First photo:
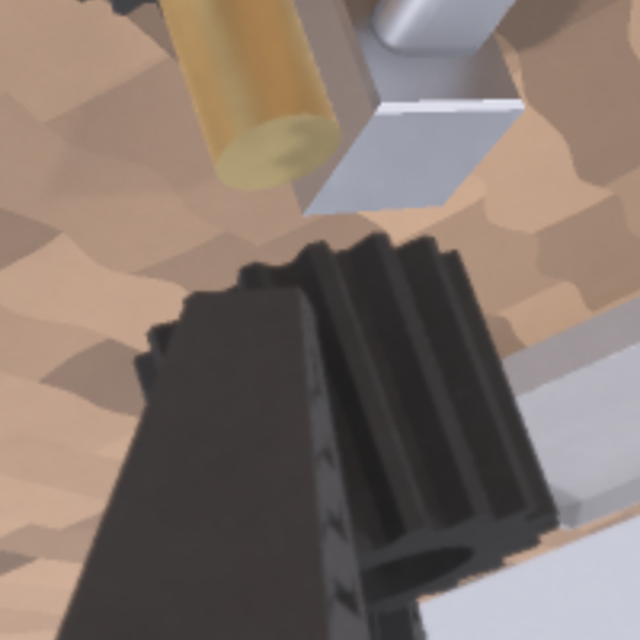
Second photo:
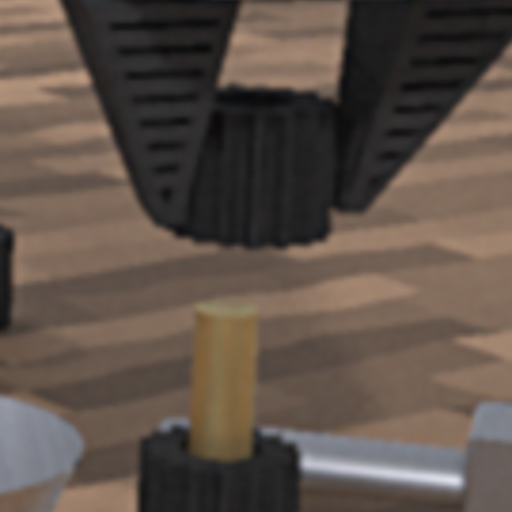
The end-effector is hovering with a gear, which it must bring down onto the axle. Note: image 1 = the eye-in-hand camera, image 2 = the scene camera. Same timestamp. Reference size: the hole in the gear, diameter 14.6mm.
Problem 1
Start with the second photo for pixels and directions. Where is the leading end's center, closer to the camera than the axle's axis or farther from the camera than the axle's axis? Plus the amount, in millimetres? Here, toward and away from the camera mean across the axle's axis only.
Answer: 2 mm closer
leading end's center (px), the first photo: [301, 323]
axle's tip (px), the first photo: [278, 153]
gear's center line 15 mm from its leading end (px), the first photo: [356, 485]
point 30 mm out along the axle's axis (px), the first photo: [389, 471]
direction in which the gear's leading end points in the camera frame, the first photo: [-0.31, -0.91, 0.27]
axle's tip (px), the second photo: [227, 308]
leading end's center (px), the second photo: [247, 230]
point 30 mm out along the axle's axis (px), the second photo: [235, 142]
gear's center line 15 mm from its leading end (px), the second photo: [251, 146]
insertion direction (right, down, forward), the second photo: [-0.02, 0.97, 0.23]
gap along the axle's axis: 15 mm
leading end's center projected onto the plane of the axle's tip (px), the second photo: [242, 312]
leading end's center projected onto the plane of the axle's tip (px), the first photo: [249, 174]
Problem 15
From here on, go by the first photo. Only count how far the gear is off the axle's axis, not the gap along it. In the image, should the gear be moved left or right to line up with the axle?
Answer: Right
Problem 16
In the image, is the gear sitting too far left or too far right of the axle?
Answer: Left
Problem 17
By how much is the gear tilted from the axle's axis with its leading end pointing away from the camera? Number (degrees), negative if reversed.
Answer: 0
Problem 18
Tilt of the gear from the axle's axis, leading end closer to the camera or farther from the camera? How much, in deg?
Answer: 0°
